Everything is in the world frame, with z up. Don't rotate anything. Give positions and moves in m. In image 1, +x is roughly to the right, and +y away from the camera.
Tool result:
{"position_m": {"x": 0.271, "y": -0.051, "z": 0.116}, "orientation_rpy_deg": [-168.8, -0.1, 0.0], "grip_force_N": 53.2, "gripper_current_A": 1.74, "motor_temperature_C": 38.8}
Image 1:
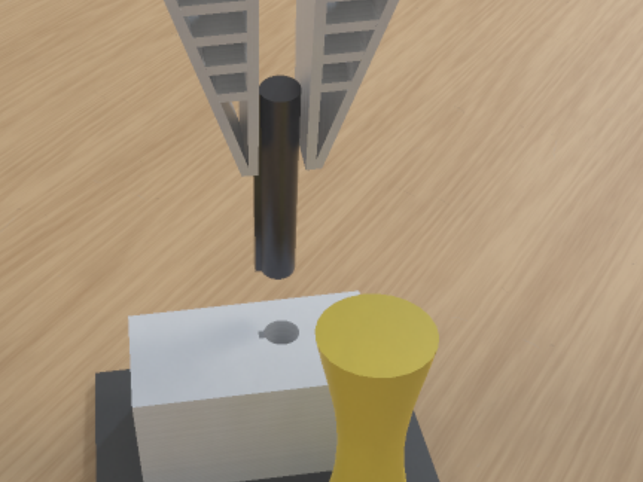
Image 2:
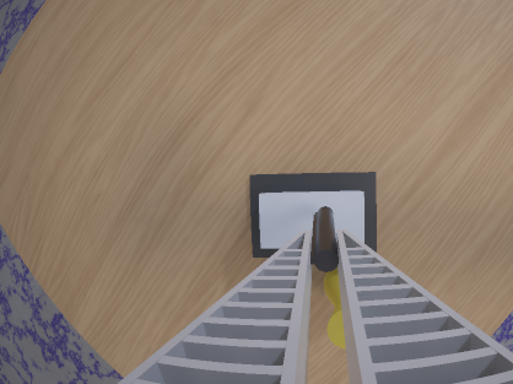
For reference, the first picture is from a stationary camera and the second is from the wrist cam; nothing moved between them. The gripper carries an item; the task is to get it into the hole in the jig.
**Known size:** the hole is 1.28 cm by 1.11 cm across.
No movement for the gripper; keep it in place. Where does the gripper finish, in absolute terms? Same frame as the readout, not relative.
{"x": 0.271, "y": -0.051, "z": 0.116}
